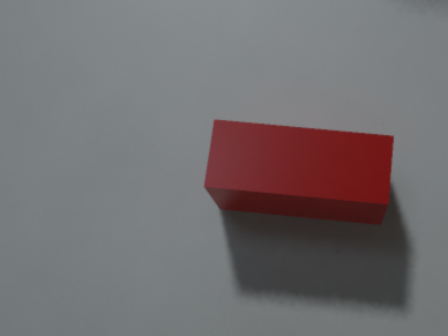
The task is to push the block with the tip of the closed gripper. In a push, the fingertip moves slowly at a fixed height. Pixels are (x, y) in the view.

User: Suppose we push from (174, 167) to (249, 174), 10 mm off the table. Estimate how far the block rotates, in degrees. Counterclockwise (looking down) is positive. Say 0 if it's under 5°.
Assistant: 0
